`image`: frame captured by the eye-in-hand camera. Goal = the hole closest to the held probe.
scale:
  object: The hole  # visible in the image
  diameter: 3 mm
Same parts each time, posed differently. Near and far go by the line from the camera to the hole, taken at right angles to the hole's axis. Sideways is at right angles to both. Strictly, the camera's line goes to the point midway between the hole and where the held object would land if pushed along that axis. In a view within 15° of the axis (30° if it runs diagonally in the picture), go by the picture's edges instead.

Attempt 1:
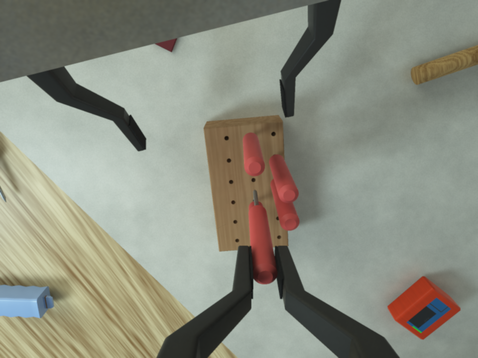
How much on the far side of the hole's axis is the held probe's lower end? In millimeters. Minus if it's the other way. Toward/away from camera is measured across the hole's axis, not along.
0
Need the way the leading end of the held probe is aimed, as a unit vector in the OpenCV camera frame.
[0.00, -0.34, 0.94]
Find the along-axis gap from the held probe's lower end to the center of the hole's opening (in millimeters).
18

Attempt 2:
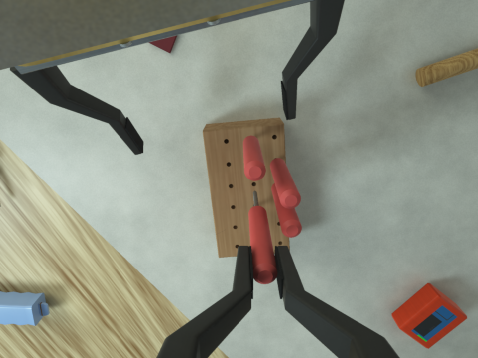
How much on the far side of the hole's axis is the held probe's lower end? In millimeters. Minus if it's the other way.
0
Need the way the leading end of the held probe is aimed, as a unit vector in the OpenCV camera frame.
[0.00, -0.33, 0.94]
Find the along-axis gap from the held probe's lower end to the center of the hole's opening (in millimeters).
12

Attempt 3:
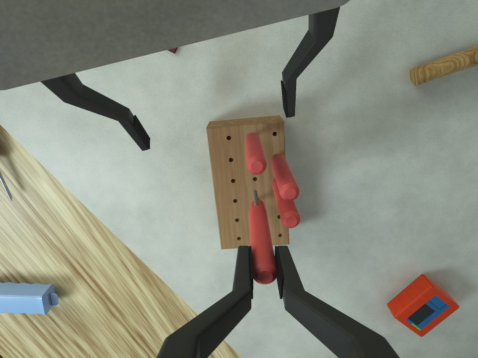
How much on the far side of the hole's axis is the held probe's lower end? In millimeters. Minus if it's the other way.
-1
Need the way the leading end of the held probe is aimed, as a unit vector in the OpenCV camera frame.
[0.00, -0.34, 0.94]
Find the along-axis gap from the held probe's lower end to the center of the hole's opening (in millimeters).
23

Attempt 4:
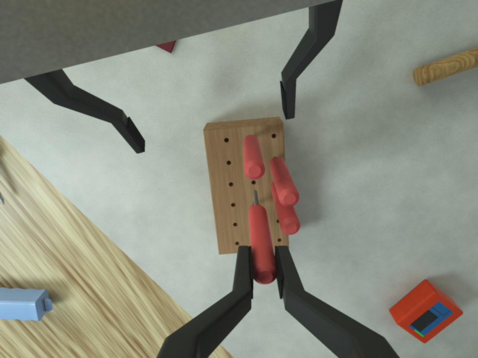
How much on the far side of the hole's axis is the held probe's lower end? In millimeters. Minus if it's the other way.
-1
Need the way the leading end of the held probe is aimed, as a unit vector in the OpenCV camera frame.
[0.00, -0.34, 0.94]
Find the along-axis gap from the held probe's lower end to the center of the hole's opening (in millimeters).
15

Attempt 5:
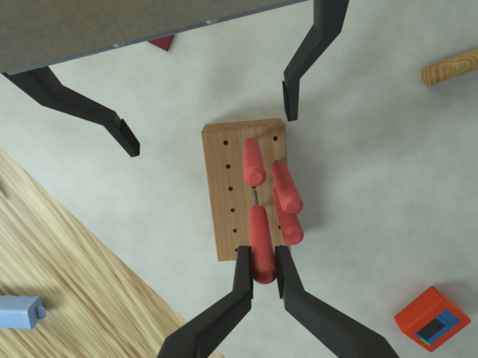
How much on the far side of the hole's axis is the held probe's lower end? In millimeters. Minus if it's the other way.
0
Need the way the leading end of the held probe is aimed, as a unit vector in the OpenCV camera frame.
[0.00, -0.34, 0.94]
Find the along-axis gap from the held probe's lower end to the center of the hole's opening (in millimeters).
5

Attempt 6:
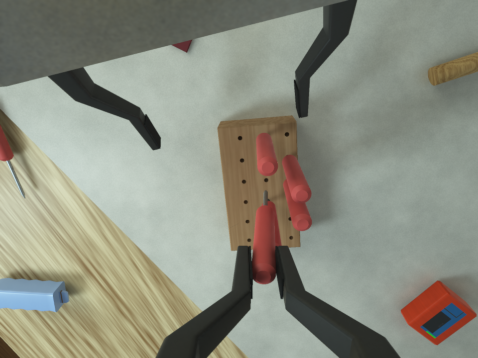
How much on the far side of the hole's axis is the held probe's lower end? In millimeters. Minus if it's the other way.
0
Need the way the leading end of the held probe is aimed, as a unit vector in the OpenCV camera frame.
[0.09, -0.34, 0.94]
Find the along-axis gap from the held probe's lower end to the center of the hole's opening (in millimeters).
19

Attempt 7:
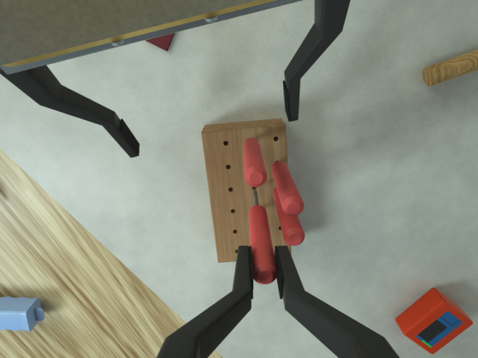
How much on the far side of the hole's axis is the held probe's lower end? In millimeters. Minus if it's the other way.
0
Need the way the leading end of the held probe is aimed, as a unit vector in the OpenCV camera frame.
[0.00, -0.34, 0.94]
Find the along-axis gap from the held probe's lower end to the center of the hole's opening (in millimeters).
4

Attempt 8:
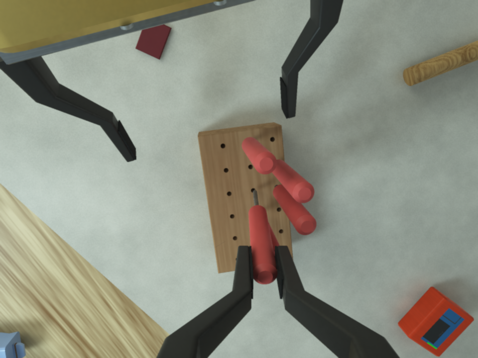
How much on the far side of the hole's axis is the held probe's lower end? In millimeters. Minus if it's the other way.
0
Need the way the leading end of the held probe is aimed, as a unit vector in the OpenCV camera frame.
[0.00, -0.34, 0.94]
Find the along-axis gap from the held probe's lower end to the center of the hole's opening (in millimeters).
1
